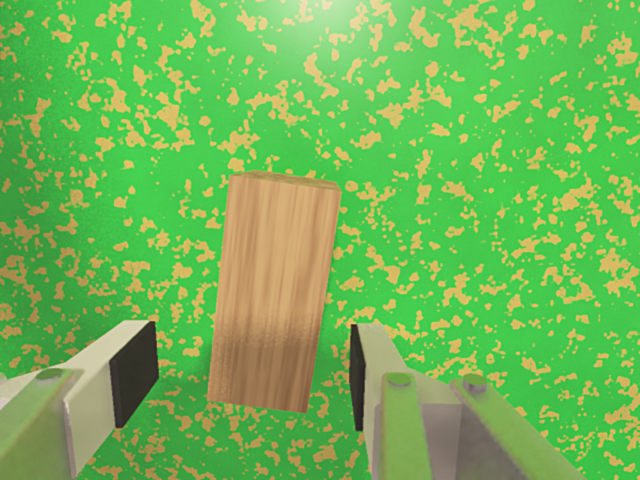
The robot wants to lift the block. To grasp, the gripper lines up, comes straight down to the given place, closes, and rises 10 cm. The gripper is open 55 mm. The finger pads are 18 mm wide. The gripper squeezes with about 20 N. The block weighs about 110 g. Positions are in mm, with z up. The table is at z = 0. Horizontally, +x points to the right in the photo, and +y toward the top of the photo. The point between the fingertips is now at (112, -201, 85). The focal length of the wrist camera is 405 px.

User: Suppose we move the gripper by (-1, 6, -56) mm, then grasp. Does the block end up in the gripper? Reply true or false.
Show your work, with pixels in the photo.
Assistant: Open fingertips: (207, 274) and (338, 276)
Their height above the table: 29 mm
Way in: clear.
The fingers overlap it by 27 mm from their tips.
Width at the pads: 39 mm
Once gripped, the pads press on it about 5° from head-on.
Weight: about 110 g
Center of mass: (278, 278), 2 mm horizontally from the middle of where it's gripped
The pads can hold that.
Answer: true

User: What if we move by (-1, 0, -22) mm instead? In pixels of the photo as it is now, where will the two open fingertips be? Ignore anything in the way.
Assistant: (179, 319) and (341, 321)

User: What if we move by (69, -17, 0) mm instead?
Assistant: (396, 401) and (581, 404)

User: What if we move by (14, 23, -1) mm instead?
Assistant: (204, 270) and (401, 273)

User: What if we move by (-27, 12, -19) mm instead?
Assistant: (96, 288) and (264, 290)

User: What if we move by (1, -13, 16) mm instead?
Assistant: (139, 426) and (356, 428)

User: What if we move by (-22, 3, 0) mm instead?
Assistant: (78, 338) and (271, 341)
